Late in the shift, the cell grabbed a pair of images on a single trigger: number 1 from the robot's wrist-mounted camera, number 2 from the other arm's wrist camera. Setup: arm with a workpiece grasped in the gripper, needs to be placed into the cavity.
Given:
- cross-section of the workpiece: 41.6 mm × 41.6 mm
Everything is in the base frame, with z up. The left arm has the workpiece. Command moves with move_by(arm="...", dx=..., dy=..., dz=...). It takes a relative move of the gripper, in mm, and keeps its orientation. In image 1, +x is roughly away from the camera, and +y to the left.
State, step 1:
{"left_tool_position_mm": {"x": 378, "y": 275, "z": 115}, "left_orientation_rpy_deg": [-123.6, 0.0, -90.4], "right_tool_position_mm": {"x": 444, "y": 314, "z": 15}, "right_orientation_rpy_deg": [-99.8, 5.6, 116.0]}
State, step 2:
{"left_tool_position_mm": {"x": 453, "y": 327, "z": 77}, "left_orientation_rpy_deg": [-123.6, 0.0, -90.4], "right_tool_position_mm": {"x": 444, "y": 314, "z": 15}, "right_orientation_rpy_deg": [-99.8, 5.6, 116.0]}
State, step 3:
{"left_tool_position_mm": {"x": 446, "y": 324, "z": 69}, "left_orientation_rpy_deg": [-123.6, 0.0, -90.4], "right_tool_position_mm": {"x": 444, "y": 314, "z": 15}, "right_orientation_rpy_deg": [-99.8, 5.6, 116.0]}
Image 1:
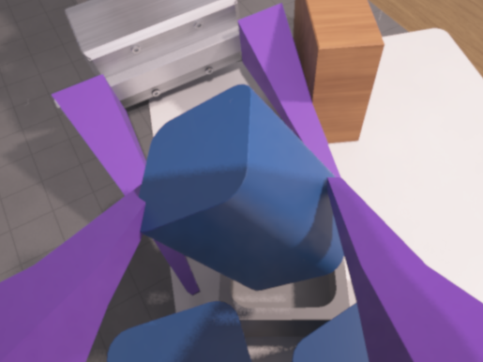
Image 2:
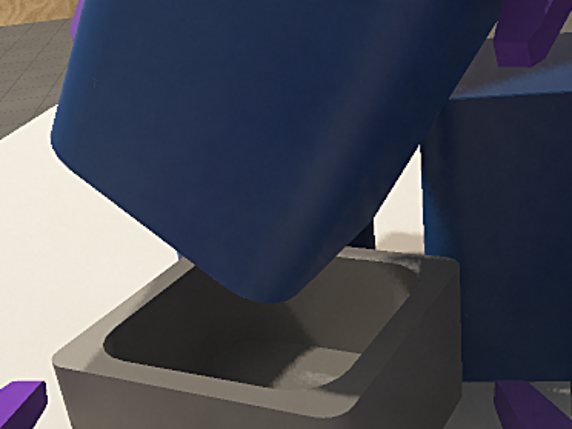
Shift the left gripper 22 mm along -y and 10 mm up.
move_by(arm="left", dx=0, dy=-22, dz=10)
